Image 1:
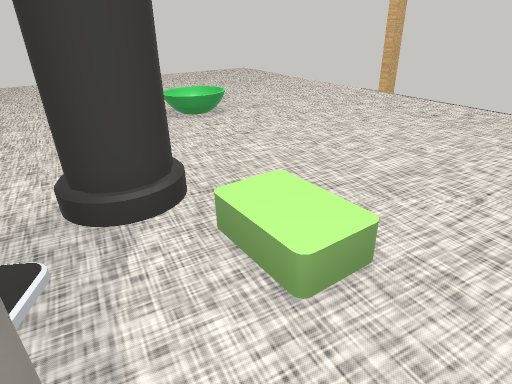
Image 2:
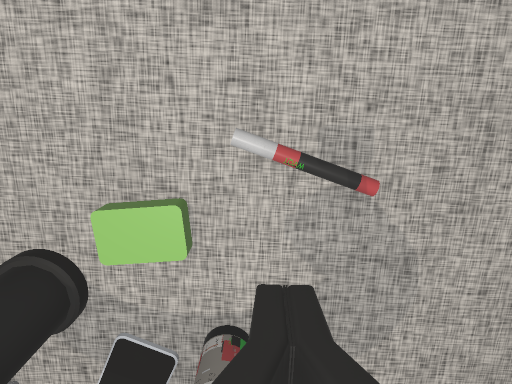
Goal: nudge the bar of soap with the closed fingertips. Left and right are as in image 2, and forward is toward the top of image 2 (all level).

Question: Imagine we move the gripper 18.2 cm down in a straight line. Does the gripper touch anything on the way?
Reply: No.
